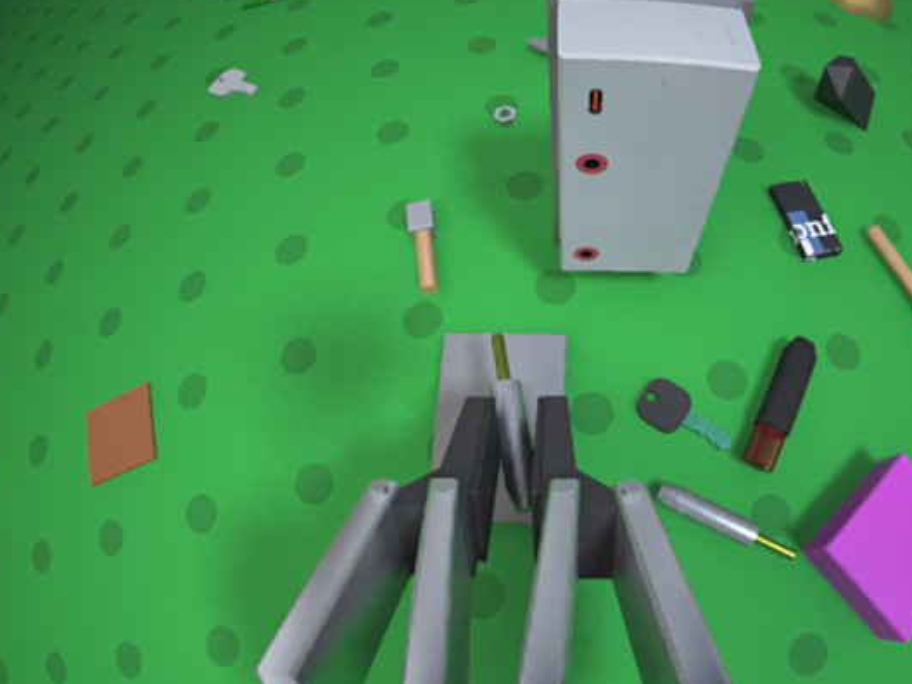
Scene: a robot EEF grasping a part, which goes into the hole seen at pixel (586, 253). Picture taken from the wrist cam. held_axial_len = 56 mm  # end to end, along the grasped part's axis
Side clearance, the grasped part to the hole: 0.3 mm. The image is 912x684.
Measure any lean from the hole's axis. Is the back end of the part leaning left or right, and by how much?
Right, 11°
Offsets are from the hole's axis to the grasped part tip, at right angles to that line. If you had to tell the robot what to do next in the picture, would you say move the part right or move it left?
I'd say move it right.
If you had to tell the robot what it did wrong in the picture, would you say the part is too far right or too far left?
I'd say it's too far left.
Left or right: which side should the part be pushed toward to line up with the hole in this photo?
right
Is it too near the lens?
Yes
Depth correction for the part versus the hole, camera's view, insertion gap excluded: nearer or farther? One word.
farther
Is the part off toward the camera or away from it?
toward
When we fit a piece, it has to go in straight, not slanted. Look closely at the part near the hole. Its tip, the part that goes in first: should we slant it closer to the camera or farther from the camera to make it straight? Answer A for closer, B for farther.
A
